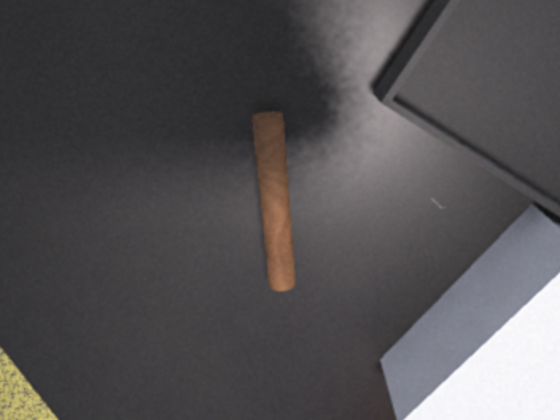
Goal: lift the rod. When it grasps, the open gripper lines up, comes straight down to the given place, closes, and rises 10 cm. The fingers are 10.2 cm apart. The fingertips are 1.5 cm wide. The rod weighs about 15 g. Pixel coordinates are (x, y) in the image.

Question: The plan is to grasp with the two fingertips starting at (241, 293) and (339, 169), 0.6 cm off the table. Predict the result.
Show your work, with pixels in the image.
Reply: Way in: clear.
The fingers overlap it by 1.1 cm from their tips.
Width at the pads: 3.8 cm
Once gripped, the pads press on it head-on.
Weight: about 15 g
Center of mass: (275, 205), 2.8 cm horizontally from the middle of where it's gripped
The pads can hold that.
Answer: It's held firmly, and lifts cleanly.
